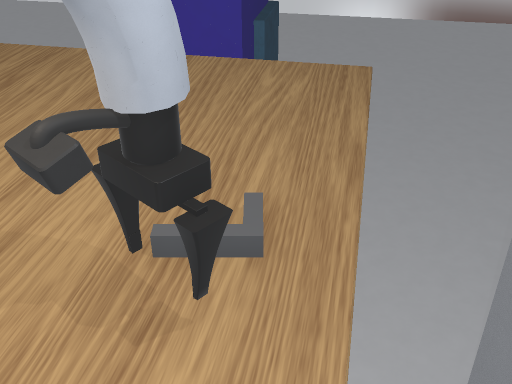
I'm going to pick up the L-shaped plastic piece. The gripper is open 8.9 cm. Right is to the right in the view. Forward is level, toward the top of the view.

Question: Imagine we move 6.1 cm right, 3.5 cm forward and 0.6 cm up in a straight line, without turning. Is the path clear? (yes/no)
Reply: yes
